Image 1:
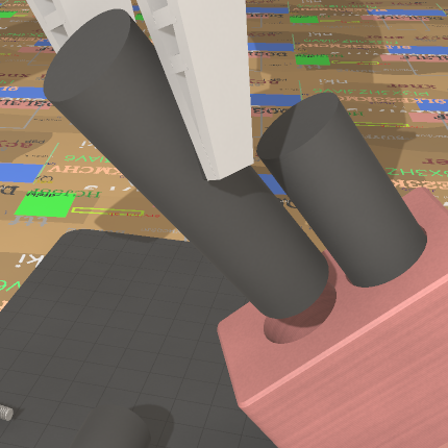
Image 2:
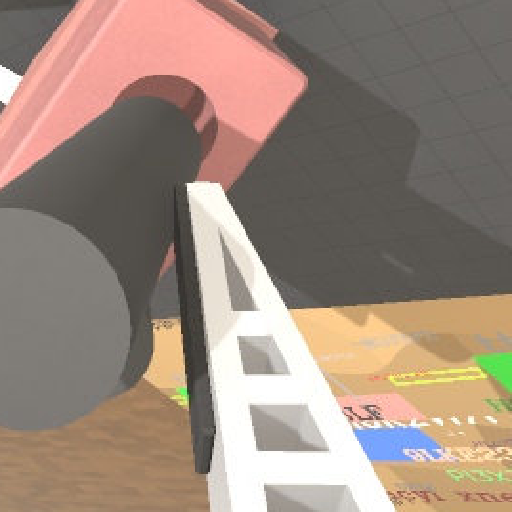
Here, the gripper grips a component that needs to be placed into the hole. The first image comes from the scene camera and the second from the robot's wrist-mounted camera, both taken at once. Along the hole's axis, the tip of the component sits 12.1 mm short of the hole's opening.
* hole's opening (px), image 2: [161, 127]
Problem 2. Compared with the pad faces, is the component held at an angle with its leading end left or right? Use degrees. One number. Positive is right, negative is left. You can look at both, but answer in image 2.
11
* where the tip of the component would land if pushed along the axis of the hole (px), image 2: [142, 133]
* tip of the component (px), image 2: [145, 151]
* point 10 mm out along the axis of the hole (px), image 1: [281, 289]
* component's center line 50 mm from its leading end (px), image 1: [196, 178]
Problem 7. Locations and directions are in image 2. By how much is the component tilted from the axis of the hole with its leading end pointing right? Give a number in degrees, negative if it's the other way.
9
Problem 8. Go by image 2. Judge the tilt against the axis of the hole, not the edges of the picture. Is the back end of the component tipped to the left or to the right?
left
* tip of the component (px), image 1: [290, 282]
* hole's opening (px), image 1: [298, 311]
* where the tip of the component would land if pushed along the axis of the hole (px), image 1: [311, 309]
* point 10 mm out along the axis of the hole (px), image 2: [165, 141]
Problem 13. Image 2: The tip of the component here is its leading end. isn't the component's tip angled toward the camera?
no
